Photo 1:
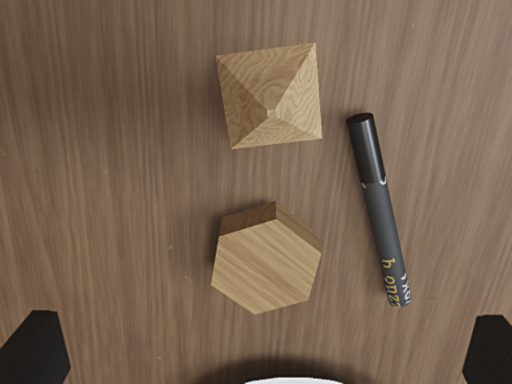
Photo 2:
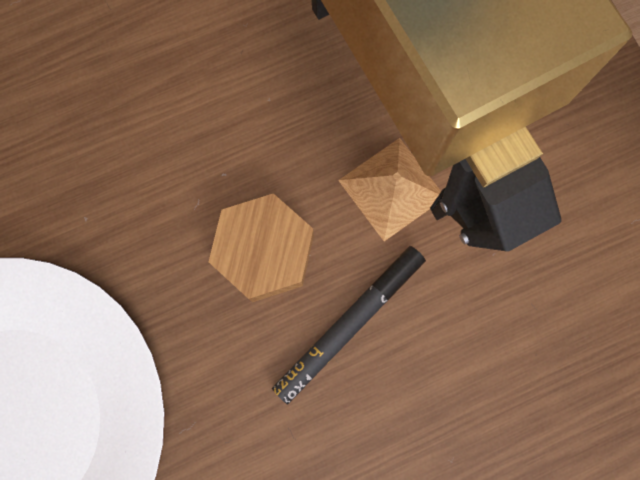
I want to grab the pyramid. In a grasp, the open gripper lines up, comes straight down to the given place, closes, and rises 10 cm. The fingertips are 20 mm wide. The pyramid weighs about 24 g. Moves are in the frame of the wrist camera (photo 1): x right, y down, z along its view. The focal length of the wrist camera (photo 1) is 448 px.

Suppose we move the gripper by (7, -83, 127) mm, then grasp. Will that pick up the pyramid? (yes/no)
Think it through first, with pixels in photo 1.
Open fingertips: (176, 111) and (369, 111)
Their height above the table: 26 mm
Way in: clear.
The fingers overlap it by 7 mm from their tips.
They meet a corner or a slope.
That's too steep for friction to hold.
Answer: no
